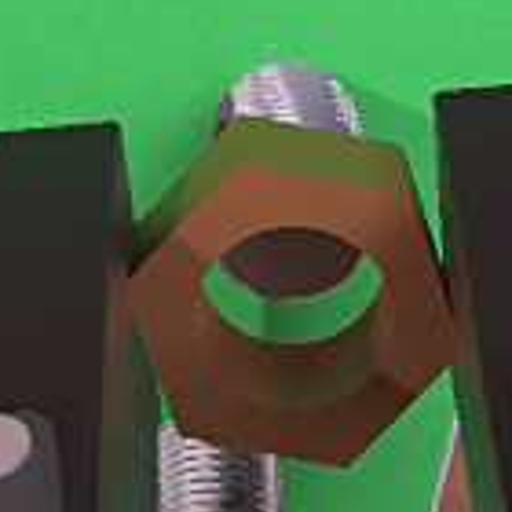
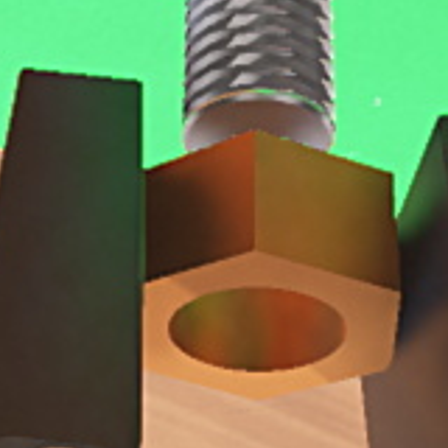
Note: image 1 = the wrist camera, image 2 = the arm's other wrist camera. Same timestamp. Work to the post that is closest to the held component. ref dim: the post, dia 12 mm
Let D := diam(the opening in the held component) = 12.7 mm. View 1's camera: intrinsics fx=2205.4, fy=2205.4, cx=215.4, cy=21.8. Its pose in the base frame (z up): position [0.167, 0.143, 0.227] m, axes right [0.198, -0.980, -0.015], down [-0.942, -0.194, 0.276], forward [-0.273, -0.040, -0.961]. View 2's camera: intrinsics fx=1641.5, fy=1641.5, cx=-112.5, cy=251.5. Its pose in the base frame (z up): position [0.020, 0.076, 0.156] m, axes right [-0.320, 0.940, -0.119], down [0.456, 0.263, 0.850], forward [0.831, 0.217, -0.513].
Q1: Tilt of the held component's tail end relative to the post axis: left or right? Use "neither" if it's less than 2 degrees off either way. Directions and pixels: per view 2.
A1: neither
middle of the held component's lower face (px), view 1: (291, 258)
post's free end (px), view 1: (290, 227)
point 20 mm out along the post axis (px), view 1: (296, 345)
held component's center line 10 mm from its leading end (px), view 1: (293, 318)
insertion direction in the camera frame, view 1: [0.02, -0.28, 0.96]
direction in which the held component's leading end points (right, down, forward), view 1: [0.02, -0.28, 0.96]
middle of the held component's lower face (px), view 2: (256, 212)
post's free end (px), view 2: (257, 141)
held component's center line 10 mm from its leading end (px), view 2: (256, 329)
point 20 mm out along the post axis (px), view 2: (256, 371)
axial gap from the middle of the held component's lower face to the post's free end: 6.4 mm
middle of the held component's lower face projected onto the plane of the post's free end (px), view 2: (256, 143)
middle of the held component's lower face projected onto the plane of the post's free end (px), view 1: (290, 224)
